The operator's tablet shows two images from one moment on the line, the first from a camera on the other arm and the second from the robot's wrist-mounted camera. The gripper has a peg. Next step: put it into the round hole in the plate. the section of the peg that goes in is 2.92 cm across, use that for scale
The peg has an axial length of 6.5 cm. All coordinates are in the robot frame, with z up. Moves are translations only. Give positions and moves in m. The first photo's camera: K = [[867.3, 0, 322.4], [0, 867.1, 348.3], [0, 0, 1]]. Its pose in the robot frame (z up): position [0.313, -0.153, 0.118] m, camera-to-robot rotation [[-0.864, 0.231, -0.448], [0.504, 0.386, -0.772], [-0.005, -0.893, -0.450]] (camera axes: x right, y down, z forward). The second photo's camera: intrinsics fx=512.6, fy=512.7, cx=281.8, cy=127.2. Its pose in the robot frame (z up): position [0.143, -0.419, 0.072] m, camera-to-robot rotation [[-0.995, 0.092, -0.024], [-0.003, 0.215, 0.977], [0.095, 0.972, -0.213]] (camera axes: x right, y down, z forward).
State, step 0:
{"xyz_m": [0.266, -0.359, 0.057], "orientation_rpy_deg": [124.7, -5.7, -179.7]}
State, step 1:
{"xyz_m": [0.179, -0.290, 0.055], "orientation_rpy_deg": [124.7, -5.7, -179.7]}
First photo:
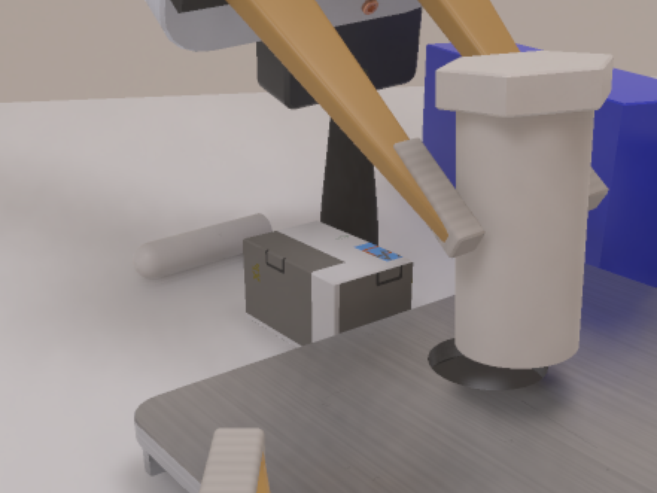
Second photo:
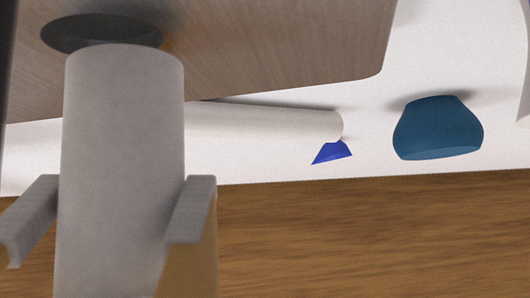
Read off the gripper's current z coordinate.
0.055 m

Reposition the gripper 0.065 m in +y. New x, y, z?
[0.179, -0.225, 0.055]

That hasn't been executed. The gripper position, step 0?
[0.266, -0.359, 0.057]

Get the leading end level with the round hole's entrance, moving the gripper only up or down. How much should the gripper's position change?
[0.000, 0.000, -0.006]
